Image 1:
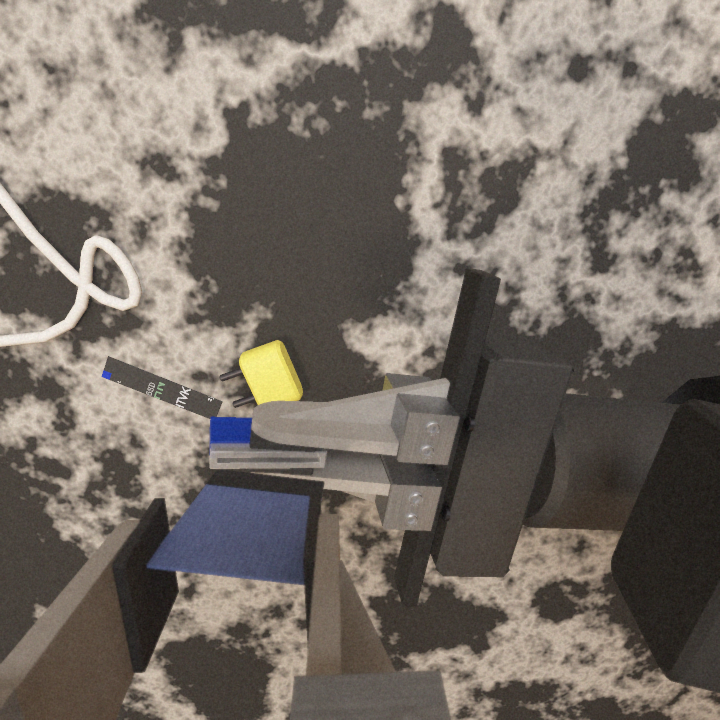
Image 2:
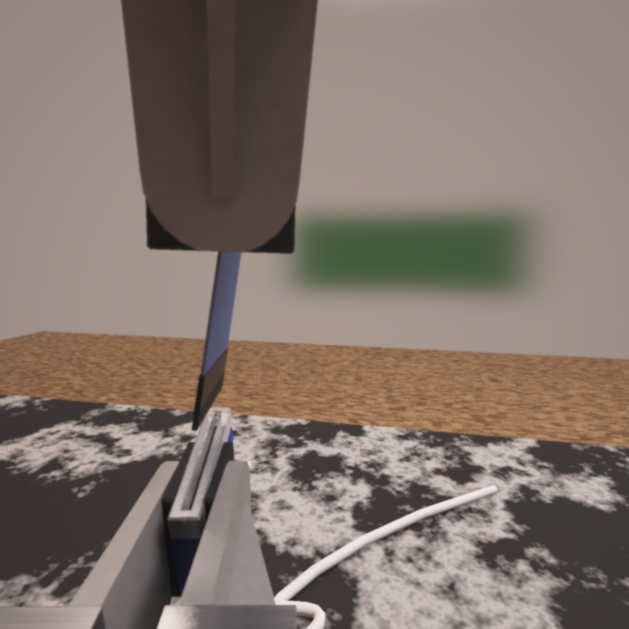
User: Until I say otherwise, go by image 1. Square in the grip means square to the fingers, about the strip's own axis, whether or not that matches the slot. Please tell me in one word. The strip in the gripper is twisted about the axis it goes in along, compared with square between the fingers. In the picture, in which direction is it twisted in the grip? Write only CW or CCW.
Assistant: CW

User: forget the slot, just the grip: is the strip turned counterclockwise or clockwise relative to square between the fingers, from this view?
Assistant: clockwise

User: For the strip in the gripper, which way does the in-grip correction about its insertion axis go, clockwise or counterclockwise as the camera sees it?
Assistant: counterclockwise

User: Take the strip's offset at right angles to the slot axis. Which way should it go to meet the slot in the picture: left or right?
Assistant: Right

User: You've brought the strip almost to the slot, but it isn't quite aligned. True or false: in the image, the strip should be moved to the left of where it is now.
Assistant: False

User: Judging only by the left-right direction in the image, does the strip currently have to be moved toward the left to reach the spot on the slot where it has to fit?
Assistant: No

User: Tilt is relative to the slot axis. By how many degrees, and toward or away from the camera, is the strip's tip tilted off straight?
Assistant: 14 degrees, away from the camera.

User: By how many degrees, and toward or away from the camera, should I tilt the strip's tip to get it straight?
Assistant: 14 degrees, toward the camera.

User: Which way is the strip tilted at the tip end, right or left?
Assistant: Right

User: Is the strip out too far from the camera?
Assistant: No

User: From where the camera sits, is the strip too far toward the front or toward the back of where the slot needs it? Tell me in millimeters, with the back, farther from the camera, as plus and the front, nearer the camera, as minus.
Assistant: -2 mm

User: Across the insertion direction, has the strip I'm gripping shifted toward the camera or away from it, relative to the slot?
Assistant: It has shifted toward the camera.
